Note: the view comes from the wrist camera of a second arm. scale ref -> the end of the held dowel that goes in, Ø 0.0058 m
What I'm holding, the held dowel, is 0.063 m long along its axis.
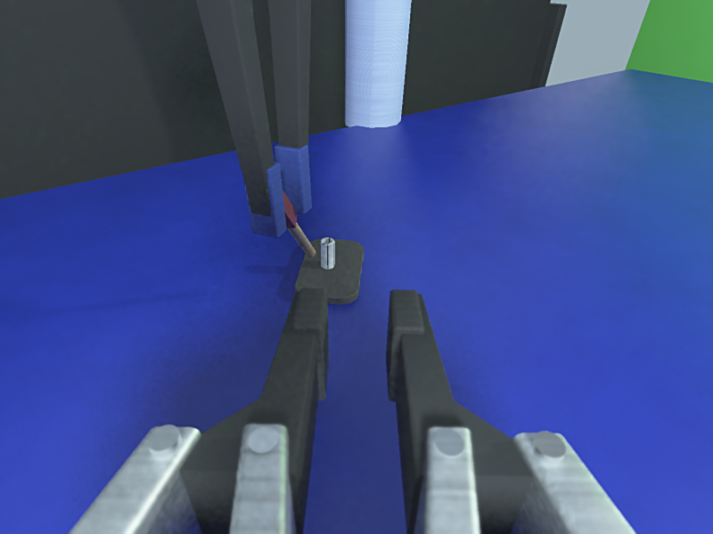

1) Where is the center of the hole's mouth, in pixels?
[327, 241]

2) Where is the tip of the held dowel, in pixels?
[311, 253]

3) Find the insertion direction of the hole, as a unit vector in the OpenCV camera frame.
[-0.03, 0.82, 0.57]

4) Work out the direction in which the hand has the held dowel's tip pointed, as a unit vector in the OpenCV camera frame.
[0.19, 0.38, 0.91]

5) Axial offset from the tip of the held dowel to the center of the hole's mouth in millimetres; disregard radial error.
7.1 mm

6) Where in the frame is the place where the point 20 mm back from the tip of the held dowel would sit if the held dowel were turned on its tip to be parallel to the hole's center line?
[310, 224]

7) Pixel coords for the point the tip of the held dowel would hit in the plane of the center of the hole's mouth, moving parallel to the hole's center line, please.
[311, 263]

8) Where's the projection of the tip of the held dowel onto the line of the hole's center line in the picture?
[327, 231]

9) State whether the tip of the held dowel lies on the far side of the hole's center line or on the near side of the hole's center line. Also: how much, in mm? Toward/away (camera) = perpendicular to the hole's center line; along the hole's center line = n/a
Near side, 25.7 mm

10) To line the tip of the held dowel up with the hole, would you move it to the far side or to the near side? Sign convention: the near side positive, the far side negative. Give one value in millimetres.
-25.7

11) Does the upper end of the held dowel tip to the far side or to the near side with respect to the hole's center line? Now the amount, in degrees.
Near side, 32 degrees
